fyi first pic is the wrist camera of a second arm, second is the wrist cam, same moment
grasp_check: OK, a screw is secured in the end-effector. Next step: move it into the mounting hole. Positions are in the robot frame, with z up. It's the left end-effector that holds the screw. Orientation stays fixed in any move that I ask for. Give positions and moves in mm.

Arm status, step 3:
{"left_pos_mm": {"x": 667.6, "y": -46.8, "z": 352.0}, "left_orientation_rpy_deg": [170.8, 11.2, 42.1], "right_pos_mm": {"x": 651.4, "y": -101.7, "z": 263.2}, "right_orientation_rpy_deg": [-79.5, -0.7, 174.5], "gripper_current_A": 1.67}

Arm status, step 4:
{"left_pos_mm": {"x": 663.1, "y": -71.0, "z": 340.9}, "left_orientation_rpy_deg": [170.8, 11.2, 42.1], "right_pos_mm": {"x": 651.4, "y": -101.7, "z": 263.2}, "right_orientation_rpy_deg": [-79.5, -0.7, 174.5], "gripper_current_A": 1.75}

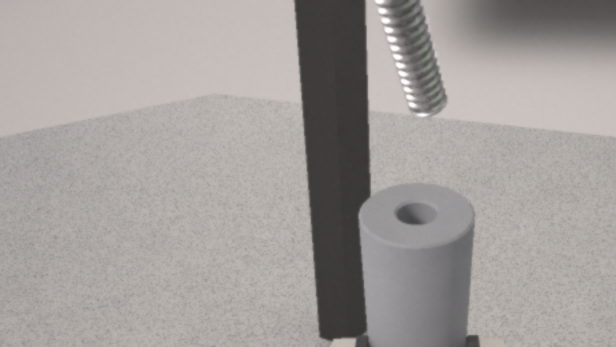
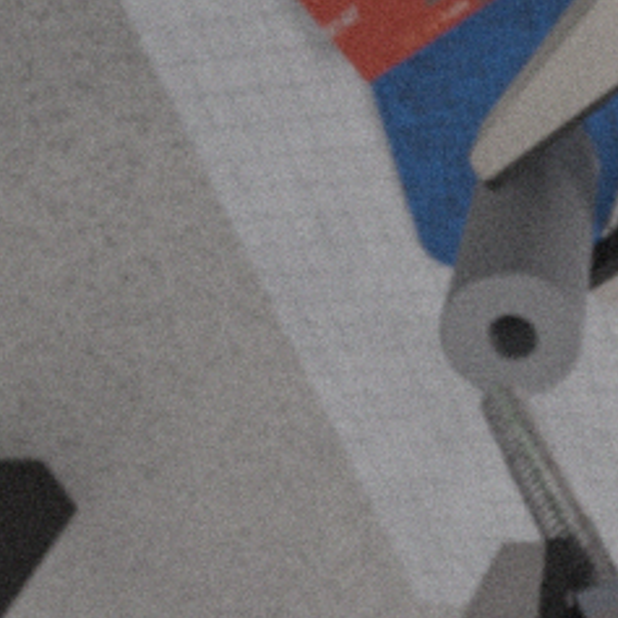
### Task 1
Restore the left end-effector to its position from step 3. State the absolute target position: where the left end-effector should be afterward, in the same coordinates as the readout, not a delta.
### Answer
{"x": 667.6, "y": -46.8, "z": 352.0}
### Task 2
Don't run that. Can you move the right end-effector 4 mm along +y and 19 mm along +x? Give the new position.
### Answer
{"x": 670.4, "y": -97.7, "z": 263.2}
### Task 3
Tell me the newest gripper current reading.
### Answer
1.75 A
